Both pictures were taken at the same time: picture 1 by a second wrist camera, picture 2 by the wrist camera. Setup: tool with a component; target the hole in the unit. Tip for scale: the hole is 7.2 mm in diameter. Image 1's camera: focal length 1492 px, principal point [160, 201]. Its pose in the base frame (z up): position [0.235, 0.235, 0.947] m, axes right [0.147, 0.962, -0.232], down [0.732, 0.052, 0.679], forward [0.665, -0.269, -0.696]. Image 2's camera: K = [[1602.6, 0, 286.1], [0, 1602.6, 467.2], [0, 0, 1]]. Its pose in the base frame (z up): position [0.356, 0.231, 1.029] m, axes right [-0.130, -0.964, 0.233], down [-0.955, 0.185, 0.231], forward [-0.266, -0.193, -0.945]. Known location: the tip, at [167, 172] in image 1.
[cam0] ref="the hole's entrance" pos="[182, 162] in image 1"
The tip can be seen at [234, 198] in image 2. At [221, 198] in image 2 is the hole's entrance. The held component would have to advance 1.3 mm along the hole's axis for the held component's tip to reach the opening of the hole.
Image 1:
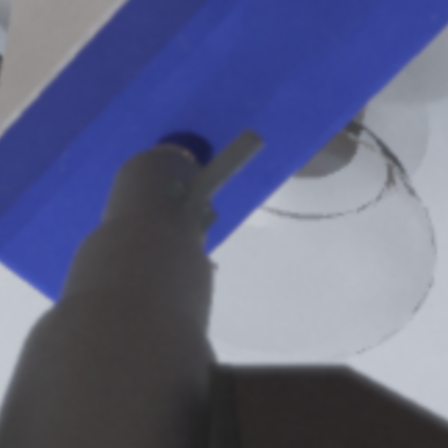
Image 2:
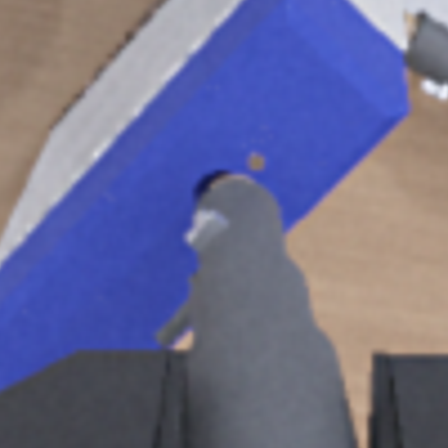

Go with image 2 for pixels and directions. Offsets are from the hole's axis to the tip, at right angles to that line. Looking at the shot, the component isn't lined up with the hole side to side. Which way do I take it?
Left
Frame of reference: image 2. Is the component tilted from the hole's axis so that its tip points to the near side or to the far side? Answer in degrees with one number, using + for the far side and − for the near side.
-2.6
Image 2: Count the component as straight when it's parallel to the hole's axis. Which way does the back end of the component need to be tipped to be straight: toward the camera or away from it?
The back end needs to be tipped toward the camera.
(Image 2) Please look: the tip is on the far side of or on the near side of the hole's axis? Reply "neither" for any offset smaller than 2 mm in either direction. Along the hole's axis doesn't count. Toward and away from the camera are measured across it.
neither
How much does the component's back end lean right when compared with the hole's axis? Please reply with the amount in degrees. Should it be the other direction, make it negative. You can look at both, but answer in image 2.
7.3
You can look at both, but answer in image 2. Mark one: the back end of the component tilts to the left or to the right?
right
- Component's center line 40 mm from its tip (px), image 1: [122, 364]
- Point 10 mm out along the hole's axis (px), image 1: [186, 206]
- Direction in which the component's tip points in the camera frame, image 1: [0.09, -0.40, 0.91]
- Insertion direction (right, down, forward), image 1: [-0.03, -0.46, 0.89]
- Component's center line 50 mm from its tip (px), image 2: [267, 420]
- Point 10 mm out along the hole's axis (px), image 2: [215, 229]
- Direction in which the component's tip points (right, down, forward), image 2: [-0.09, -0.56, 0.82]
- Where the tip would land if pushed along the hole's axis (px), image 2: [234, 194]
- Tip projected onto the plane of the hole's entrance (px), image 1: [166, 167]
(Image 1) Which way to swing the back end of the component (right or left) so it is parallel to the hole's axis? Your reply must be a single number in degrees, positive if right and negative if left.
6.5
